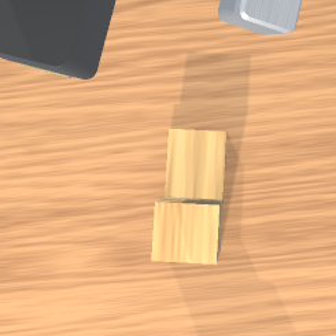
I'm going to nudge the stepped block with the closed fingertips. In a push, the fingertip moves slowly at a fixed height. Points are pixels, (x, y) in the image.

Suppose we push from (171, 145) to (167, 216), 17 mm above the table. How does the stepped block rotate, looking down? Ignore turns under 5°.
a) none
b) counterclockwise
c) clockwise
b
